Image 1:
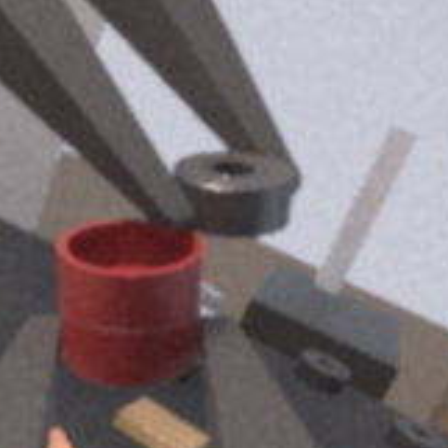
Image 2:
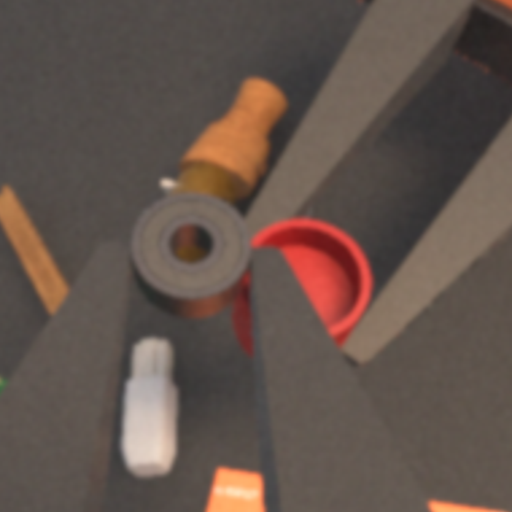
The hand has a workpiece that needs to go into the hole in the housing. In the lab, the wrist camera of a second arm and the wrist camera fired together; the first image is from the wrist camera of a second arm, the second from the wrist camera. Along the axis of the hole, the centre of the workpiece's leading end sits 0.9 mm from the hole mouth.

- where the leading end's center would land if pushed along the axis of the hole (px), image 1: (229, 220)
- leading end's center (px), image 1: (229, 215)
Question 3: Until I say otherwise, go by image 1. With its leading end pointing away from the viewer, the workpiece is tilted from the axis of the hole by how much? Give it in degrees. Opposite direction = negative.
0
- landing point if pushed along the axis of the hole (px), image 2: (190, 267)
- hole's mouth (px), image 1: (130, 244)
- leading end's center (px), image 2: (191, 265)
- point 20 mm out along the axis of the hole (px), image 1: (130, 141)
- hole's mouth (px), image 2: (304, 277)
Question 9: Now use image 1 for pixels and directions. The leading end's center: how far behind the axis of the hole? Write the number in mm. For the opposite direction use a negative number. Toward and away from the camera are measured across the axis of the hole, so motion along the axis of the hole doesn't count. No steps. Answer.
15
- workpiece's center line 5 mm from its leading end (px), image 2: (191, 254)
